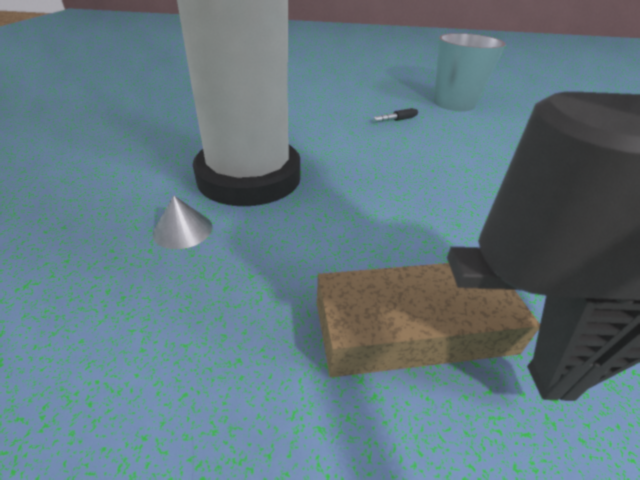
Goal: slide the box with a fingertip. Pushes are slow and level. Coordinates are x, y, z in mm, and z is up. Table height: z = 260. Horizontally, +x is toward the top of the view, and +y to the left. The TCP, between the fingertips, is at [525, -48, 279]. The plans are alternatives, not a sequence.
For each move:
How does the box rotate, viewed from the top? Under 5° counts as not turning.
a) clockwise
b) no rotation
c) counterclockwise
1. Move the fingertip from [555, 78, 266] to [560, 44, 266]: b
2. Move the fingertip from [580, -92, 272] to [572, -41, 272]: b
